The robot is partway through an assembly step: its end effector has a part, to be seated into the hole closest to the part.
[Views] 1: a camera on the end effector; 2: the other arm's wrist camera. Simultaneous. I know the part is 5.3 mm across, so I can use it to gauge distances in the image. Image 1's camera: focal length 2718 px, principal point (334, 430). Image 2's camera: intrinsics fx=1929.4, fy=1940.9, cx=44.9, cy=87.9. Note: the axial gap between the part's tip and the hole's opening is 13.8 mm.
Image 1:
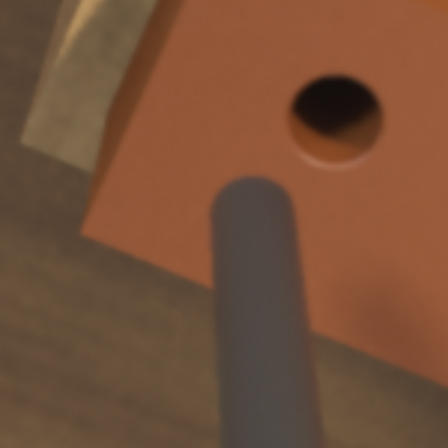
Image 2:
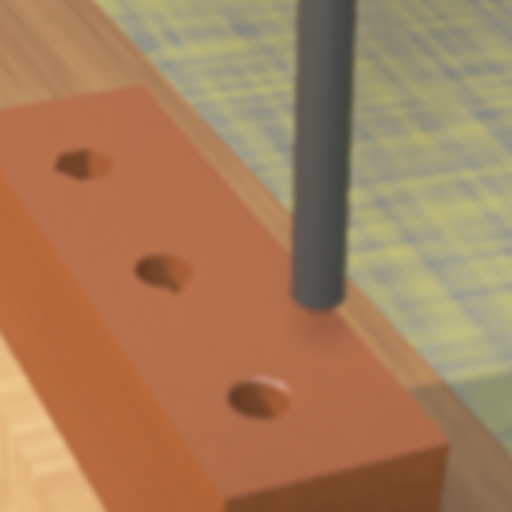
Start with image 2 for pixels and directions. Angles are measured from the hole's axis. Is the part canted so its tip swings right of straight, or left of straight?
Right
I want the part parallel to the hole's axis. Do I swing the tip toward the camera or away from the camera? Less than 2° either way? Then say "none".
none
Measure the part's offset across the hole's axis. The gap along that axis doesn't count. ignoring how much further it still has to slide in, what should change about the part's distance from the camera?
make it farther
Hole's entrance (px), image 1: (335, 121)
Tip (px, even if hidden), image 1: (252, 211)
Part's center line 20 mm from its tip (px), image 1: (263, 341)
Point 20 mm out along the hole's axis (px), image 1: (335, 237)
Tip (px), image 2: (317, 301)
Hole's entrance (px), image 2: (259, 398)
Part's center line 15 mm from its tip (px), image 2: (322, 162)
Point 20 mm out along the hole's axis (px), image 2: (274, 227)
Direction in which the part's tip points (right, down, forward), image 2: [0.04, 0.89, 0.46]
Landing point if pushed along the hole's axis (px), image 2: (305, 418)
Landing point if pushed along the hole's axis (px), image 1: (258, 133)
